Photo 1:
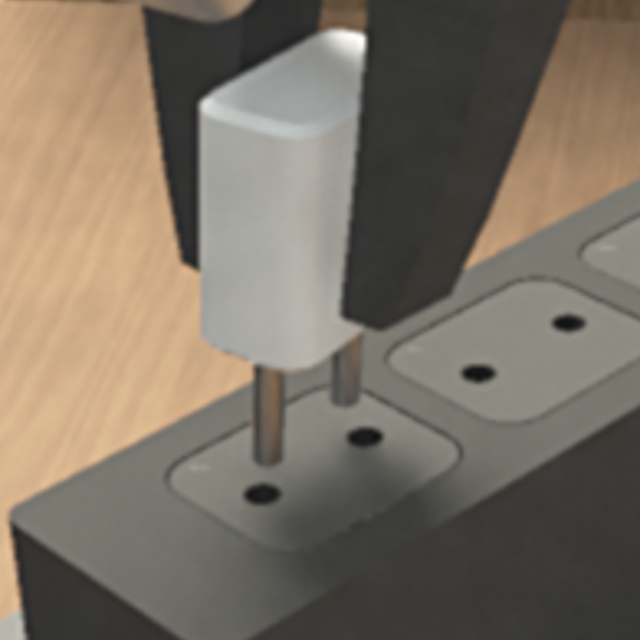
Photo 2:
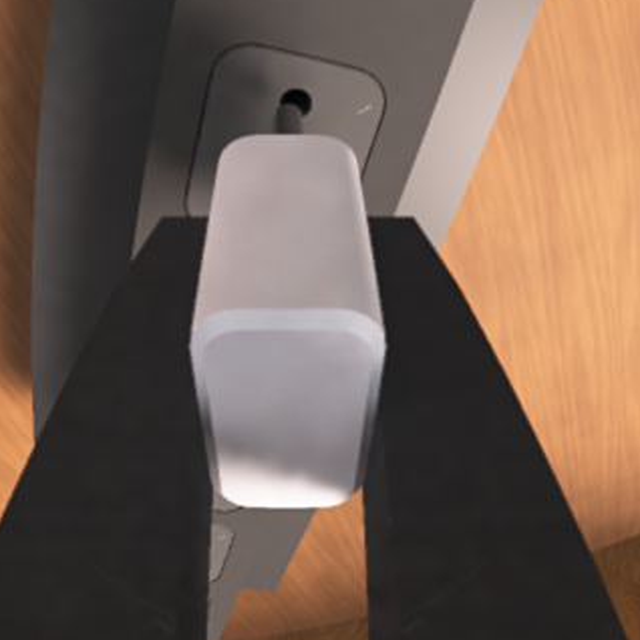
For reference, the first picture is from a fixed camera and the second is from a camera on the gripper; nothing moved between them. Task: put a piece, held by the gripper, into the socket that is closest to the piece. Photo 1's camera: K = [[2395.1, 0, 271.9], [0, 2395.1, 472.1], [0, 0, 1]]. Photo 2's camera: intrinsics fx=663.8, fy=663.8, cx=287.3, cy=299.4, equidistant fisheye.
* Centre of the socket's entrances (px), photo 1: [314, 465]
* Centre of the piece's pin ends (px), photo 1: [306, 430]
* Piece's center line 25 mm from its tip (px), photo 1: [312, 264]
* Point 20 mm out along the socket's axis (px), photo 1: [308, 339]
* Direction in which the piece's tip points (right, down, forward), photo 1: [-0.02, 0.85, 0.53]
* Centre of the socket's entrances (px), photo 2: [281, 155]
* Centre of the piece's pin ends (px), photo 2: [287, 169]
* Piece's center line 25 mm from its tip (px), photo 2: [287, 269]
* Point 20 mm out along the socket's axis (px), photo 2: [284, 215]
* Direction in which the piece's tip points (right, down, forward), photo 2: [0.00, -0.67, 0.74]
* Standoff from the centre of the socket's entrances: 5.4 mm
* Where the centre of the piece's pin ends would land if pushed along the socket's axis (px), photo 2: [286, 155]
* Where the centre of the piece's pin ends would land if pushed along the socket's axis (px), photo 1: [308, 463]
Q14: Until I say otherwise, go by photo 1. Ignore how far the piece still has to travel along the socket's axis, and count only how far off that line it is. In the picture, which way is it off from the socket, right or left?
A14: left
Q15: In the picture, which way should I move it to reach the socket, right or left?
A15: right
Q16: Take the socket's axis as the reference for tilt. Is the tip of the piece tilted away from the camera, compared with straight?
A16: No
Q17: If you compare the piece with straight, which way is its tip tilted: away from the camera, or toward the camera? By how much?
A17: Toward the camera, 3 degrees
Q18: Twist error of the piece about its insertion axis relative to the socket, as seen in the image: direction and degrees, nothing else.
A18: counterclockwise 14°
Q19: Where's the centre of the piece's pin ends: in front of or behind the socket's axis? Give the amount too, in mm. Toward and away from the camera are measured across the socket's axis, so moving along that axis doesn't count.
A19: 0.4 mm behind
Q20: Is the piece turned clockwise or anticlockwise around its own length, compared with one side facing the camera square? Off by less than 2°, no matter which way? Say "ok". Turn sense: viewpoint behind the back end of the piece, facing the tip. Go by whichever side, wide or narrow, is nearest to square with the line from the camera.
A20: Clockwise
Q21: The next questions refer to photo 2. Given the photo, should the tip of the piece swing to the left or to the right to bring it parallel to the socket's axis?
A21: Left
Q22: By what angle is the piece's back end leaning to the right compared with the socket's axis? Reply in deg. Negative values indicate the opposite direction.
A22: -2
